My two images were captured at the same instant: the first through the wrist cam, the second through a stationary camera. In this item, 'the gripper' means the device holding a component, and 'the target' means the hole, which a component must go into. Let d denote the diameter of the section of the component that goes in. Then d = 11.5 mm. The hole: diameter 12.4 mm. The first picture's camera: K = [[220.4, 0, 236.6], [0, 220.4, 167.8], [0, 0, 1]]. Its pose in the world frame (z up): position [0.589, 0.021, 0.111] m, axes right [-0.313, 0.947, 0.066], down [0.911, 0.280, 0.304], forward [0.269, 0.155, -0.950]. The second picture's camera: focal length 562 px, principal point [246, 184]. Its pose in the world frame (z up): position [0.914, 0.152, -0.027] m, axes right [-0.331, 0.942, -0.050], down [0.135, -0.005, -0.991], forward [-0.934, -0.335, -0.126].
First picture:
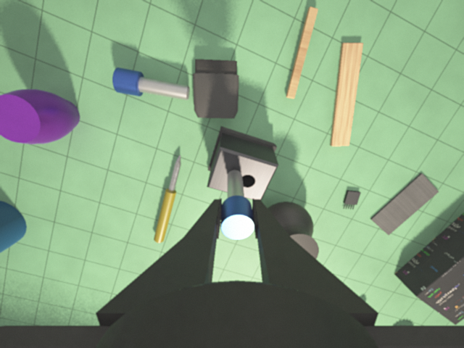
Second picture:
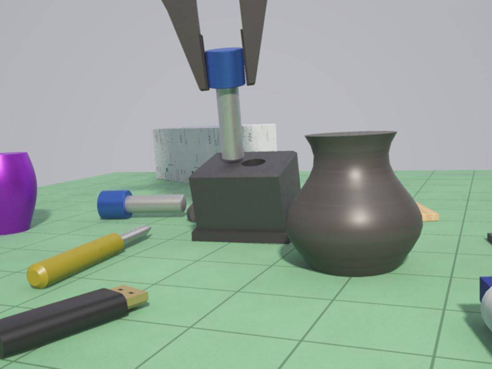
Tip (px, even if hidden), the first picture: [234, 175]
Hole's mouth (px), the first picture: [247, 181]
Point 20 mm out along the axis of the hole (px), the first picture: [248, 196]
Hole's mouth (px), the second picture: [253, 162]
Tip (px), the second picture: [233, 158]
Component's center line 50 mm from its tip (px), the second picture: [224, 61]
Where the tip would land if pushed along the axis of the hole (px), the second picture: [233, 161]
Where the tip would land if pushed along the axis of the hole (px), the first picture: [234, 174]

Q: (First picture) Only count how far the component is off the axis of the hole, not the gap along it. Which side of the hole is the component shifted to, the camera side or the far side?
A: The camera side, 6 mm.

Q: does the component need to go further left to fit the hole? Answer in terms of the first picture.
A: no

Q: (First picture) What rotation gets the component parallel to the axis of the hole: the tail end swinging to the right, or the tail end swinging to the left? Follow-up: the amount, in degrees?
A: Left, 2.7 degrees

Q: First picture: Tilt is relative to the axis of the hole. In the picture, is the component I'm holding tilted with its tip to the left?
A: Yes

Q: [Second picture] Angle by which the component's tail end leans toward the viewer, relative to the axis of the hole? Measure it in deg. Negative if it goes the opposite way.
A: -0.8
